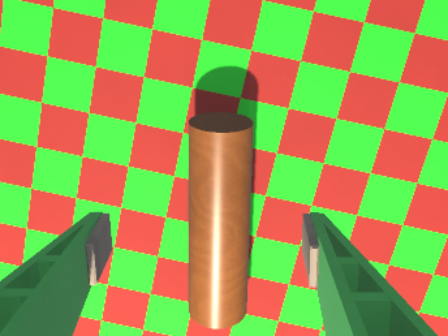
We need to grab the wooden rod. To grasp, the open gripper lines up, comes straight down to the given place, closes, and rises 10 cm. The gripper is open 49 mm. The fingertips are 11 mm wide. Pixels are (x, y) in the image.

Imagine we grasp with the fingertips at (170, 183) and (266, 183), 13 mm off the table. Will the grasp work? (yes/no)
yes
